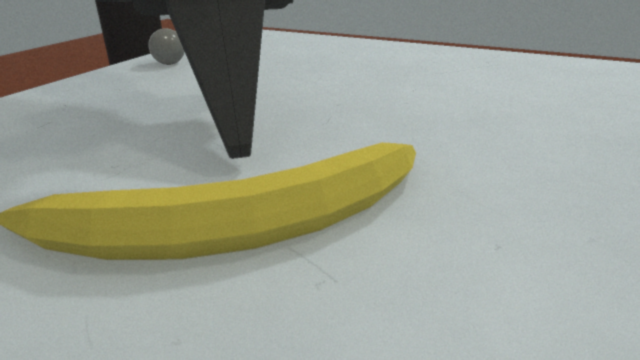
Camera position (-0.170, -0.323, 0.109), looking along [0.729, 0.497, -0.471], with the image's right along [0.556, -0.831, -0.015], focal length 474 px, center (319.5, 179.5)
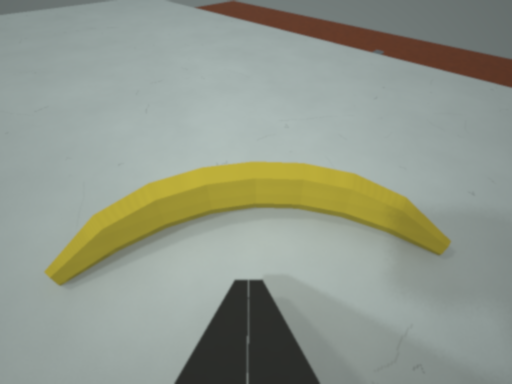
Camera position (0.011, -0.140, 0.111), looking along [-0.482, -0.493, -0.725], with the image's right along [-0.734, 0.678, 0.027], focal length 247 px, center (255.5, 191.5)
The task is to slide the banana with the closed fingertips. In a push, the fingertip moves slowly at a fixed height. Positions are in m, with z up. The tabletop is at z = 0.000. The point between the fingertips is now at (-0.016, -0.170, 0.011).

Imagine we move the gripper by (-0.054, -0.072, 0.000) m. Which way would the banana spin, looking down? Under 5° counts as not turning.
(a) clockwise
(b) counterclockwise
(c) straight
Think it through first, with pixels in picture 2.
The push goes from (248, 290) to (236, 154).
In picture 2, it goes mostly up.
The center of mass is at (255, 200).
The push's line passes left of the center of mass.
Pushing up, left of the center of mass, turns it clockwise.
Answer: a

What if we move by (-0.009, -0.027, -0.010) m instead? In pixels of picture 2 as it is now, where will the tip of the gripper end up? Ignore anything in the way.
(227, 246)
